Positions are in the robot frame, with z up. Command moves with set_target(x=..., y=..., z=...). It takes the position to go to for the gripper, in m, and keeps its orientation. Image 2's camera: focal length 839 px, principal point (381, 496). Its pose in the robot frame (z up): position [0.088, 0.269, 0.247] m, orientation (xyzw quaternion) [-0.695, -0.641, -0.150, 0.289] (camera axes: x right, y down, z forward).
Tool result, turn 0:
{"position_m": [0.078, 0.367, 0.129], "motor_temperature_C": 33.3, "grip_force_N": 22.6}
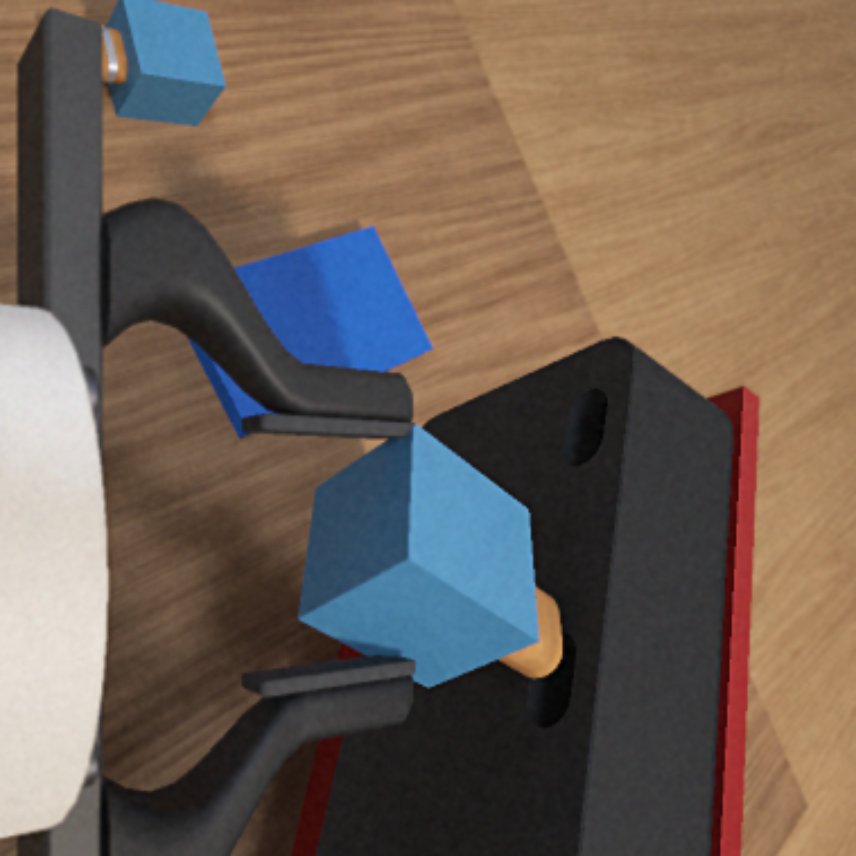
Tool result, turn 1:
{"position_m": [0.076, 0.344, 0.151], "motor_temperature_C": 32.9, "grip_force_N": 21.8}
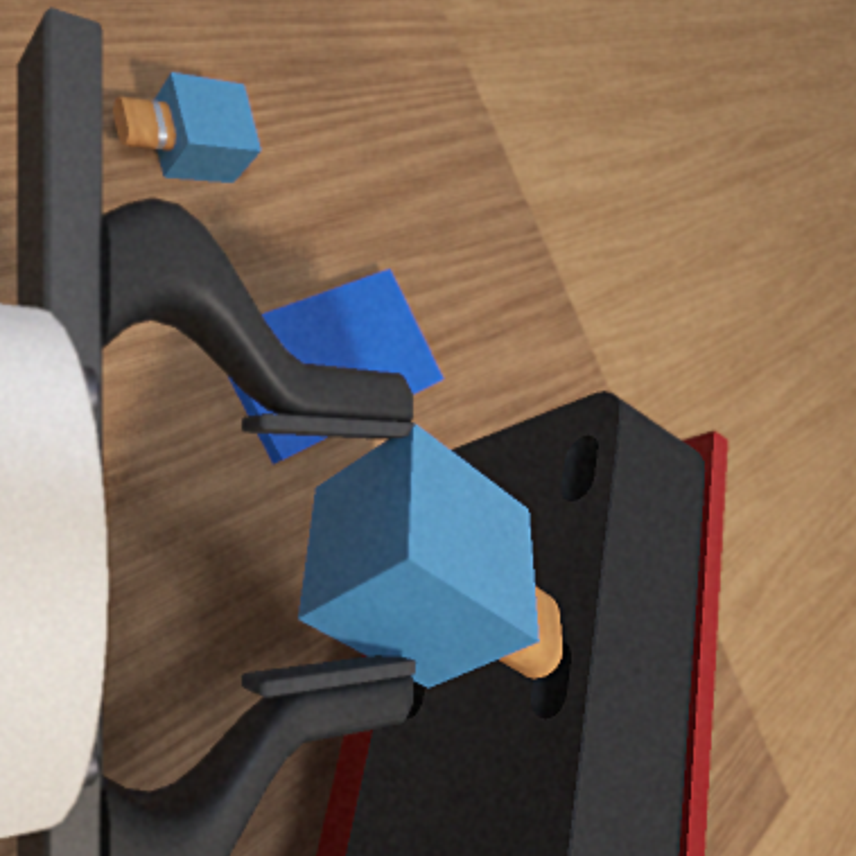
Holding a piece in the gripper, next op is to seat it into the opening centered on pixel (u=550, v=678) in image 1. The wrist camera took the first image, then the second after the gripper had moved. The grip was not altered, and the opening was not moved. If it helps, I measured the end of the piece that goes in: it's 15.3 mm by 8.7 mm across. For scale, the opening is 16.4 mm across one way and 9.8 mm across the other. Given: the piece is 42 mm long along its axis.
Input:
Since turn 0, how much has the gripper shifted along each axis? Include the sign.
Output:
[-0.002, -0.023, 0.022]
